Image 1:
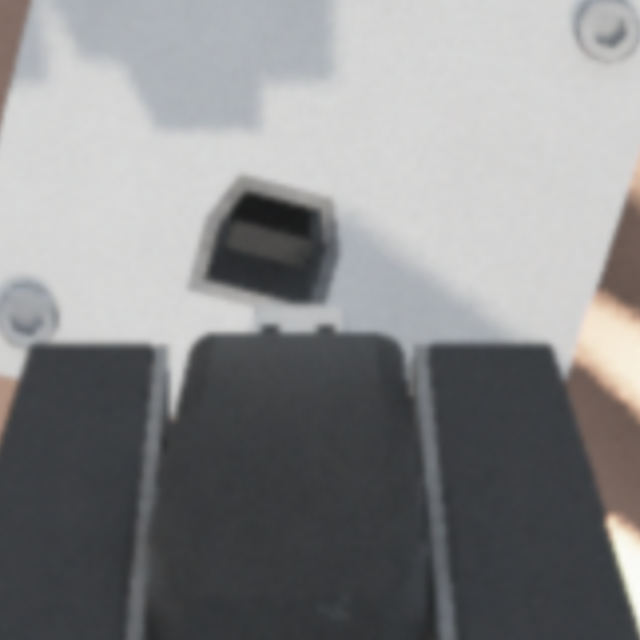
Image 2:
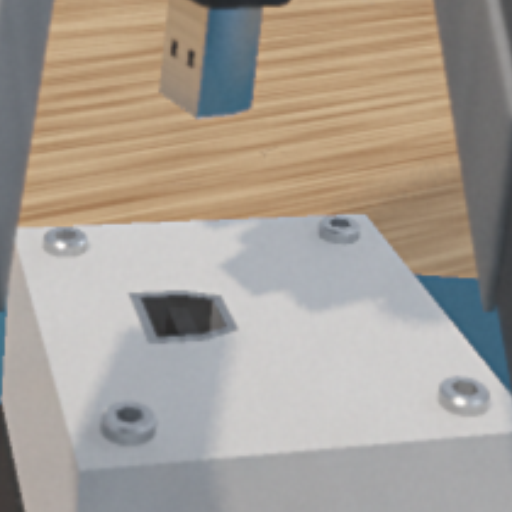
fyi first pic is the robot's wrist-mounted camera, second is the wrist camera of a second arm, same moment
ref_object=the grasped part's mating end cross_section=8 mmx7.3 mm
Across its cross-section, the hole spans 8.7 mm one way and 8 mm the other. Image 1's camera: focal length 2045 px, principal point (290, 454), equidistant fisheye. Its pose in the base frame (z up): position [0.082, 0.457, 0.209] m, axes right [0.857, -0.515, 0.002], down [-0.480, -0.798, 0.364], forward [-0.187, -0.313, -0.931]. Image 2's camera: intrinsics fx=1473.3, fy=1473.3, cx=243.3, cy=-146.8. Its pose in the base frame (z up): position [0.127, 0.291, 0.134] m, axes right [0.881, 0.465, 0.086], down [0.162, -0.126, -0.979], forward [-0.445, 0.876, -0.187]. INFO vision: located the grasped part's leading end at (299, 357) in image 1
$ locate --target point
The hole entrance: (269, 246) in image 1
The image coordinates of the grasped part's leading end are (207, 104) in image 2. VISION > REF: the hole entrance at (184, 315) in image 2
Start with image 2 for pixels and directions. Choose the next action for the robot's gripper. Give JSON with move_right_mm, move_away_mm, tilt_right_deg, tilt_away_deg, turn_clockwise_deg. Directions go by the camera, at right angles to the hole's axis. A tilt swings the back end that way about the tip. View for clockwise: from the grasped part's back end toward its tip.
{"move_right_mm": -0.6, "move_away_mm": 2.2, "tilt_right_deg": -1, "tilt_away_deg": -2, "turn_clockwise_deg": 15}
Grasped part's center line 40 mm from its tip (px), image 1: (287, 594)
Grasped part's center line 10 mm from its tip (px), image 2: (217, 10)
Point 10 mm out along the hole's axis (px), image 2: (191, 228)
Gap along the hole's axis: 25 mm
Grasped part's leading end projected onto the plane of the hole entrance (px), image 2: (188, 325)
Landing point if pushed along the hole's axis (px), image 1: (297, 255)
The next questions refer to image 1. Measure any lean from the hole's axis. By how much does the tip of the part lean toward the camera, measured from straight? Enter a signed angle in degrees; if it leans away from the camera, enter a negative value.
-2°
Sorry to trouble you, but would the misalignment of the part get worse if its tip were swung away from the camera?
Yes
